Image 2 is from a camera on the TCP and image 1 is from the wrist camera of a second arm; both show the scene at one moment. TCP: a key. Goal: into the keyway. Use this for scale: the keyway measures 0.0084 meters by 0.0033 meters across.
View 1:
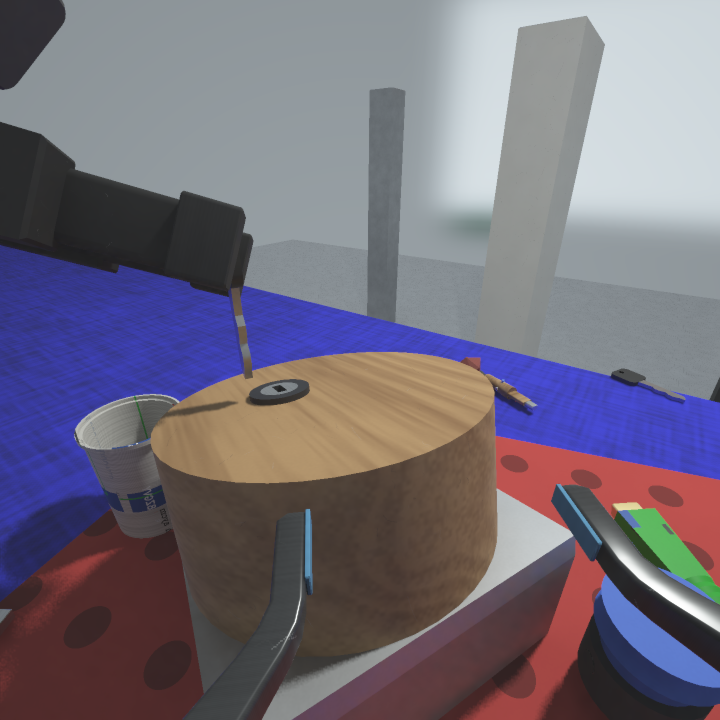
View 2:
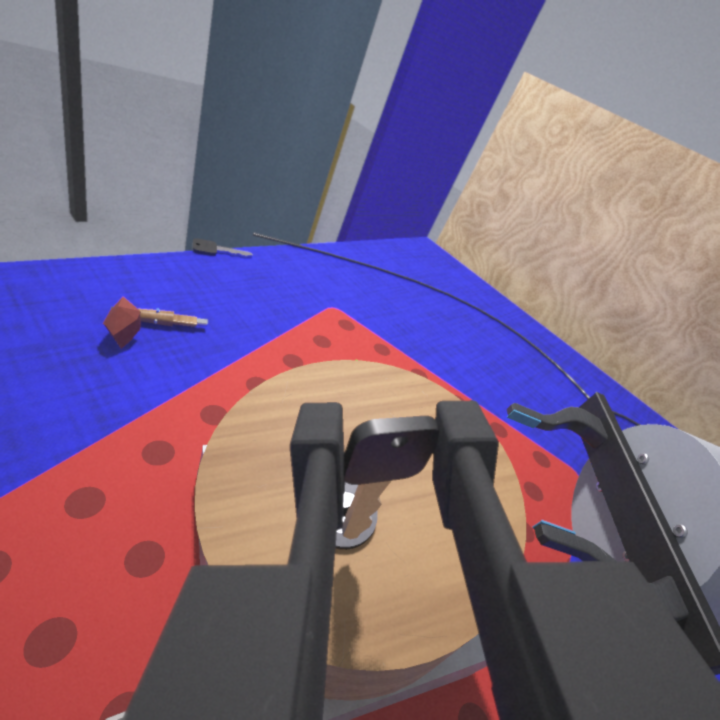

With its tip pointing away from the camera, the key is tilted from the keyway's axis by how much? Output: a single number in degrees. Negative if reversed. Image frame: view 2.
-2

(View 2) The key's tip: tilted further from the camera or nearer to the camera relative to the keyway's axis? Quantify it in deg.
2° nearer

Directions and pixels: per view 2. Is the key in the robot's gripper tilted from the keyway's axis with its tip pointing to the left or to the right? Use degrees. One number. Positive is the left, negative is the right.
4

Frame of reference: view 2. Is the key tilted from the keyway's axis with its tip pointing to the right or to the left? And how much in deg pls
4° left

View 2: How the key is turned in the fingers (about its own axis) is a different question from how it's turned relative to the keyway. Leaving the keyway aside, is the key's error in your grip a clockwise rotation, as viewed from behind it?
No

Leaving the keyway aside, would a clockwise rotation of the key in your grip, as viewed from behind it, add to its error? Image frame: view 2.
No

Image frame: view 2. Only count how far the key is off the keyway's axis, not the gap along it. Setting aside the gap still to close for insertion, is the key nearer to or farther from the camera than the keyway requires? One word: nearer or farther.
nearer

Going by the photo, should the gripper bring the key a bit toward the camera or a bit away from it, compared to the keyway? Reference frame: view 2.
A bit away from the camera, 9.1 mm.

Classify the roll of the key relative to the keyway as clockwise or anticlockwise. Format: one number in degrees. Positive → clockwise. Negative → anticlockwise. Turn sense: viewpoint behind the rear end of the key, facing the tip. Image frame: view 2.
2

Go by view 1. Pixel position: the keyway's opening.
(279, 388)

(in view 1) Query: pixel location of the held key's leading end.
(248, 377)

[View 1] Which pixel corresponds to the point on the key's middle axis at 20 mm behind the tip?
(239, 322)

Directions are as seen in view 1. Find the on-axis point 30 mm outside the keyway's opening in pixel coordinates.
(265, 307)

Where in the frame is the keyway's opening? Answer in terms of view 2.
(344, 512)

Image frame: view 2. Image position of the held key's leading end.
(352, 534)

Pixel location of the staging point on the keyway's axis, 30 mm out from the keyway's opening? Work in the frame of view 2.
(357, 461)

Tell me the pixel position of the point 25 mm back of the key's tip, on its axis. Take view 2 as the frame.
(372, 490)

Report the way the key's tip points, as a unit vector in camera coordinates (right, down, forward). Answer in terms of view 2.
[-0.21, 0.72, 0.66]

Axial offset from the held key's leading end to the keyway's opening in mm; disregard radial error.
6.5 mm

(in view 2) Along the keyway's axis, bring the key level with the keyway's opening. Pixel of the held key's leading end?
(349, 543)

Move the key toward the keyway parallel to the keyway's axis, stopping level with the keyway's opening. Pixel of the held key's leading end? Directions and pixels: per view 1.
(251, 394)

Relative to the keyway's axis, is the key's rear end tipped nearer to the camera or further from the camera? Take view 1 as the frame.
nearer

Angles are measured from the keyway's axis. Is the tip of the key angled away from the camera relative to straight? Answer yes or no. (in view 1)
yes
